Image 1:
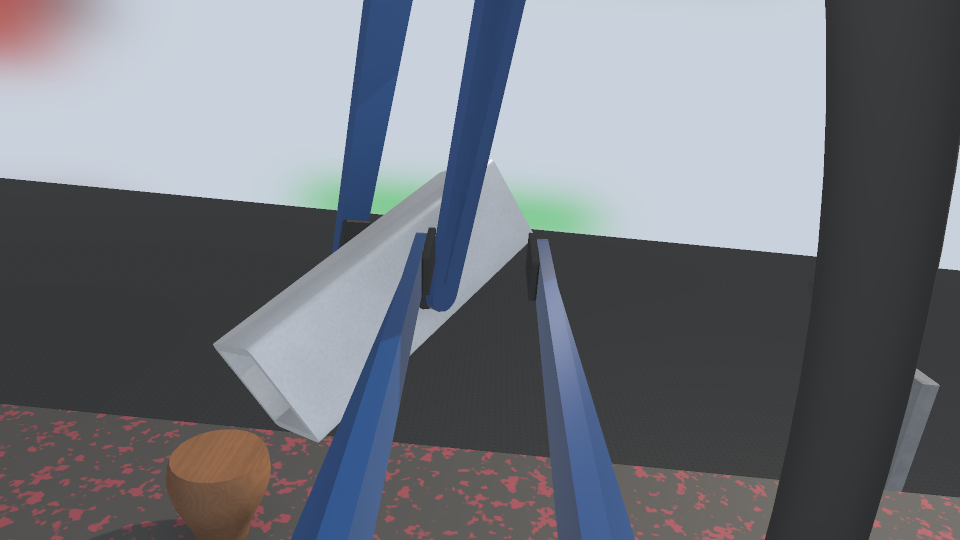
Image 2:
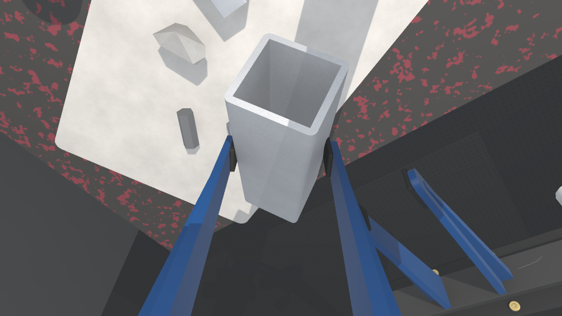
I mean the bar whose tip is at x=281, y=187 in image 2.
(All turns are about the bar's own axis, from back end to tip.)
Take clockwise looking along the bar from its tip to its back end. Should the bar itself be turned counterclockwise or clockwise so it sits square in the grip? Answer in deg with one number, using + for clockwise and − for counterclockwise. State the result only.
22

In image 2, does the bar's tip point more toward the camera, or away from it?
away

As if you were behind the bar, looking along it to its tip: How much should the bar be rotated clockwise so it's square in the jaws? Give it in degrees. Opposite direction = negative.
-22
